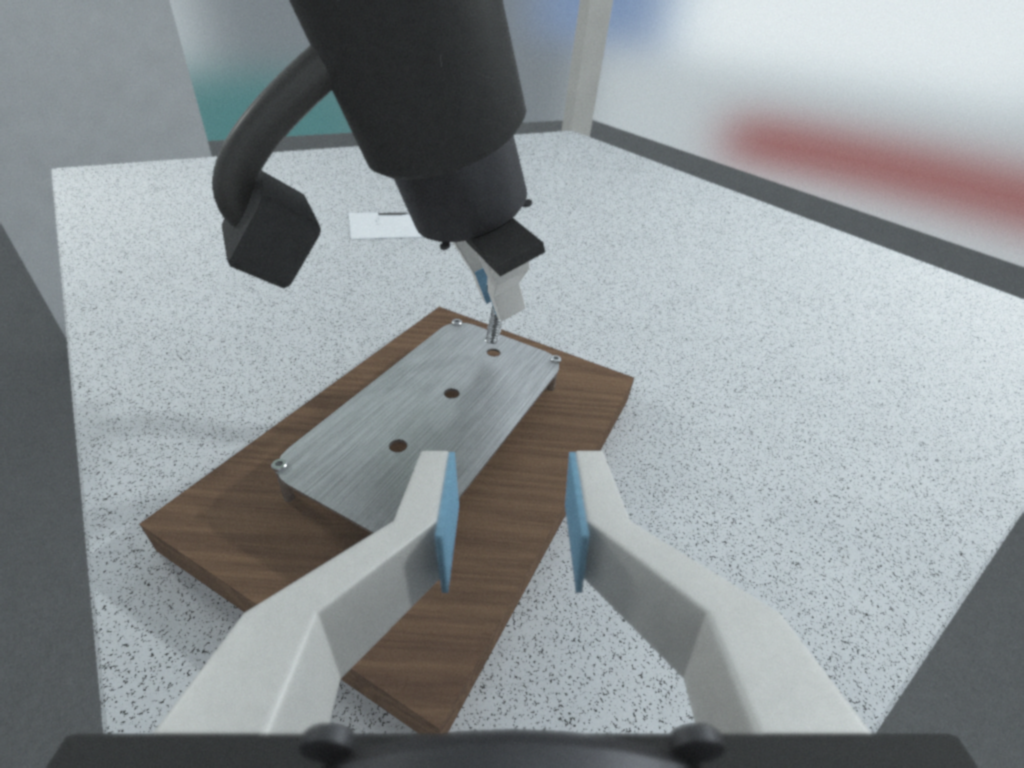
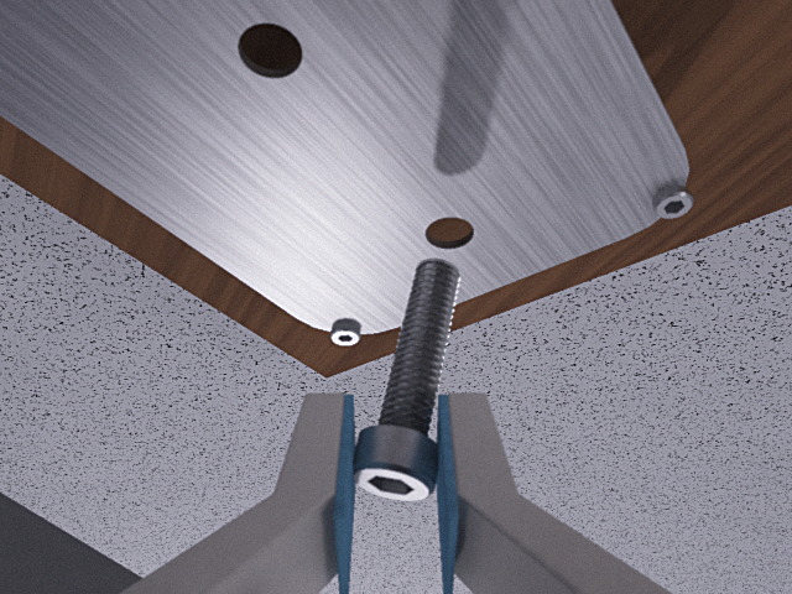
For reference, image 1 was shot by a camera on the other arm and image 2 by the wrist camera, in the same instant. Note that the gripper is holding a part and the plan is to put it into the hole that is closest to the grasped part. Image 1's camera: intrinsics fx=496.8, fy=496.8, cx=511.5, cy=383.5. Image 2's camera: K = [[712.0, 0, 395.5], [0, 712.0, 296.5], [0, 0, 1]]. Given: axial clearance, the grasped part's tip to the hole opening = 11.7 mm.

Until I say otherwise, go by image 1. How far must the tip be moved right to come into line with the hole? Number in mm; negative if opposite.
2
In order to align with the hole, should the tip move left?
no
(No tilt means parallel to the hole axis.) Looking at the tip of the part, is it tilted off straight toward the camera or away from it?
Away
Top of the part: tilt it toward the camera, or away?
Away
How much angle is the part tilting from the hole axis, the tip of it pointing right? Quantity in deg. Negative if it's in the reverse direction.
-6
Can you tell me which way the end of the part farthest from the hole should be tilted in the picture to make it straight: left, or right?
Left
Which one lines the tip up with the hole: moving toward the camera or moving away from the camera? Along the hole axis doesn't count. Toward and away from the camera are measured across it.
away
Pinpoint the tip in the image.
(491, 340)
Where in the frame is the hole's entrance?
(493, 352)
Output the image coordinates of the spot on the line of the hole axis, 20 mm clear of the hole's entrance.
(495, 325)
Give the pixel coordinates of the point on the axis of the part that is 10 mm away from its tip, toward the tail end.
(494, 328)
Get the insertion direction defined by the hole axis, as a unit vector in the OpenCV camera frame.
[-0.09, 0.78, 0.63]
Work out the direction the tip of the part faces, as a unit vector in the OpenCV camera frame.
[-0.19, 0.64, 0.74]
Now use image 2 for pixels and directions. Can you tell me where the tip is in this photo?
(438, 271)
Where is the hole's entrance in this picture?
(449, 233)
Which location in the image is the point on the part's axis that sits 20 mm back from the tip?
(416, 371)
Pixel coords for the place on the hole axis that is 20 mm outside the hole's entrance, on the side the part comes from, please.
(454, 323)
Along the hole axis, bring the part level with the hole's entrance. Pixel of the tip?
(435, 220)
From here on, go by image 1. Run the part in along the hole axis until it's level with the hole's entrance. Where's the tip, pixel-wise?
(490, 356)
